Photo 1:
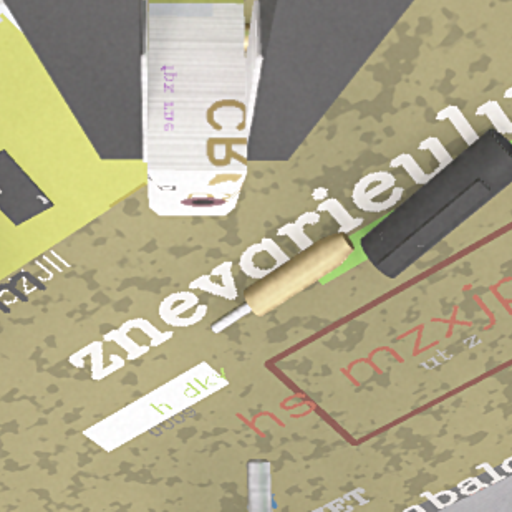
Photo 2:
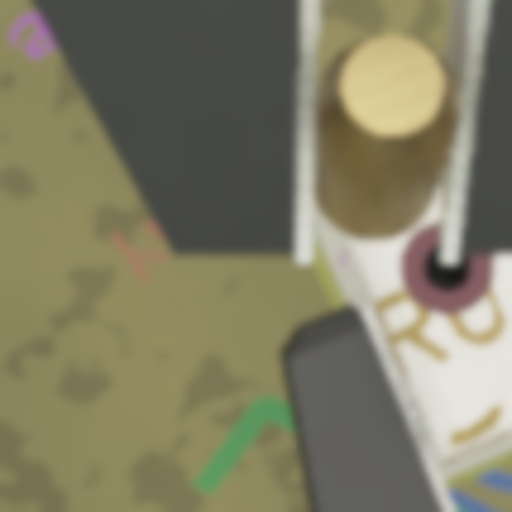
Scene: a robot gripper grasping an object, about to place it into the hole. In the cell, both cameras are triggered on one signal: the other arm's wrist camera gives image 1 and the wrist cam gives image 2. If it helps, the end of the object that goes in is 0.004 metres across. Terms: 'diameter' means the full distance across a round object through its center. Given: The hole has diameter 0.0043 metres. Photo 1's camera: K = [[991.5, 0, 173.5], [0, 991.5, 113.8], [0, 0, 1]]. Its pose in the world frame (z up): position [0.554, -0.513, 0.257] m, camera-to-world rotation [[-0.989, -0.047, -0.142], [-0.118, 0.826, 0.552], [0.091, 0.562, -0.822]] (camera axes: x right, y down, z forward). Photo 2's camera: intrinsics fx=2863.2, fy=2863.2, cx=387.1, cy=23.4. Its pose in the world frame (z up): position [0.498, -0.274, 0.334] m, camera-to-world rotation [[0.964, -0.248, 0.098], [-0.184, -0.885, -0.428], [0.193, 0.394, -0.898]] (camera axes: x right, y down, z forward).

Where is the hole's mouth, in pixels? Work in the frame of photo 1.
(203, 202)
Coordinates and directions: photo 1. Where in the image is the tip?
(257, 459)
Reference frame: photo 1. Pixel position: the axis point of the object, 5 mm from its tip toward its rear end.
(259, 490)
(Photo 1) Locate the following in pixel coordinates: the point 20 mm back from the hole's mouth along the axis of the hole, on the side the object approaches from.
(203, 313)
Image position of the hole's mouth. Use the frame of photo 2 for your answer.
(447, 267)
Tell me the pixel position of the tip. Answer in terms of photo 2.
(367, 216)
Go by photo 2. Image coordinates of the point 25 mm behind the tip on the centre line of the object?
(377, 162)
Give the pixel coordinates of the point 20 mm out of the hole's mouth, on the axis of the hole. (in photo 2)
(461, 228)
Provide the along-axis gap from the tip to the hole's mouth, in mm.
44
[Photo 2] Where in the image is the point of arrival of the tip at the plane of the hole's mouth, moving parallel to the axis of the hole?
(352, 305)
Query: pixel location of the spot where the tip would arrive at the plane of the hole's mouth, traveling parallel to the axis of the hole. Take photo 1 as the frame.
(252, 202)
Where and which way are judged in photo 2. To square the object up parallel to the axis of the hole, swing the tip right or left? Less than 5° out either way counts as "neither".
neither
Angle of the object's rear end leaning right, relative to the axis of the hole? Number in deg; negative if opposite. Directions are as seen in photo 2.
0
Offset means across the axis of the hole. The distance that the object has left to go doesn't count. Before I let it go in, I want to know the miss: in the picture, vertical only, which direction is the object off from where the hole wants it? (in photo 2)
Down
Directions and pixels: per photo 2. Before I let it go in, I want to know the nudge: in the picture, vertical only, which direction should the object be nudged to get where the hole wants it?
Up
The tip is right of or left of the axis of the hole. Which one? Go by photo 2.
Left
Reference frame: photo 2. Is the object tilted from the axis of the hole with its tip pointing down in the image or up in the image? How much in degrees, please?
2° up
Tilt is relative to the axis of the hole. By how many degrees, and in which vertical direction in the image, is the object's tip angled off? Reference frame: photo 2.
2° up
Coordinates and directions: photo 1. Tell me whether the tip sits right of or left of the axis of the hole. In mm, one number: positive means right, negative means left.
9
